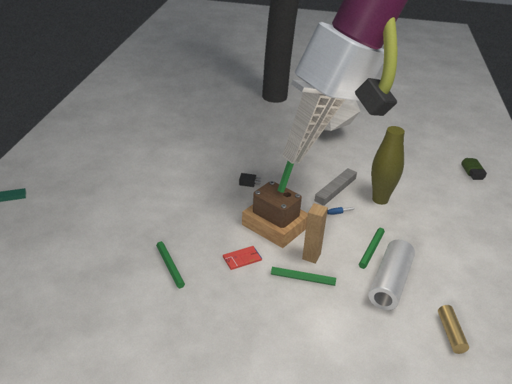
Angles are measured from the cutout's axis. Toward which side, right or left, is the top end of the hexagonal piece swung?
right
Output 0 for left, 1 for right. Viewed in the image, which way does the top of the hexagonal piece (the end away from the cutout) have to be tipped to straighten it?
0
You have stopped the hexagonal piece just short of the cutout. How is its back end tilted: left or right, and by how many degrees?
Right, 13°
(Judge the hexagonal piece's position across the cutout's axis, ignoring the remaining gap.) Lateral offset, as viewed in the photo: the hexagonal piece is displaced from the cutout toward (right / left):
Left
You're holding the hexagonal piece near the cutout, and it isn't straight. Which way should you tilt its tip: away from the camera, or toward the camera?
away
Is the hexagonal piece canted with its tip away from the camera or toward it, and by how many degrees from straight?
Tip toward the camera, 17°
